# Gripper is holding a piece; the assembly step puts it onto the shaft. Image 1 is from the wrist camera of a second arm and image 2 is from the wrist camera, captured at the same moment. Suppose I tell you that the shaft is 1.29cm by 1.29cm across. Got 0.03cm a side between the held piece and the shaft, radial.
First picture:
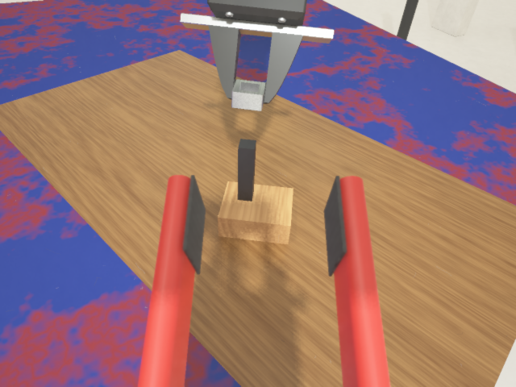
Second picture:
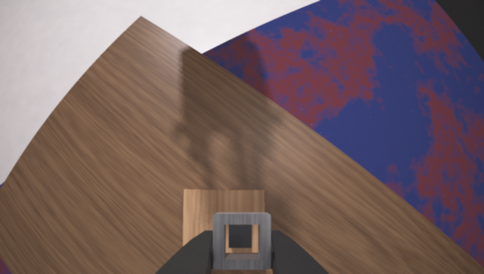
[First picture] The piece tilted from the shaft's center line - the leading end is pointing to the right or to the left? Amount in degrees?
2 deg left

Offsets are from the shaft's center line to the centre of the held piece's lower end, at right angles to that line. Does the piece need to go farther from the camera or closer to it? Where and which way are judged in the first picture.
Farther from the camera, by 2.8 mm.

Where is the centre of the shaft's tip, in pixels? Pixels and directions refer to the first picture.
(247, 143)

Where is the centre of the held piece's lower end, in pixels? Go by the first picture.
(248, 102)

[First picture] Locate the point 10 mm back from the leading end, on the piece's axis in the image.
(249, 89)

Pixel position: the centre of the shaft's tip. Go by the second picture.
(240, 236)

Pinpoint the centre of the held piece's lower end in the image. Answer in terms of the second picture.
(242, 237)

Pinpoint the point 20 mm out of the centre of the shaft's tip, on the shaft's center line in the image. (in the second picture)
(241, 240)

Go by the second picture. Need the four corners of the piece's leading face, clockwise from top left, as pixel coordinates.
(216, 212), (267, 212), (267, 262), (216, 262)

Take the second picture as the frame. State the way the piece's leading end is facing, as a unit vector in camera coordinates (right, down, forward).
[0.00, 0.23, 0.97]

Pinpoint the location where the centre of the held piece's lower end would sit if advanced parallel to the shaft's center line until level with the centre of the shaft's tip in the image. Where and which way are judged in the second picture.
(239, 231)

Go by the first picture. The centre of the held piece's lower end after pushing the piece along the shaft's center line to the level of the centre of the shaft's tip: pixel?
(247, 145)

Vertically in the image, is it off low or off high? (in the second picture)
High

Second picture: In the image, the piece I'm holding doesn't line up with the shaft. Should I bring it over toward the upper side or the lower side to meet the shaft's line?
lower
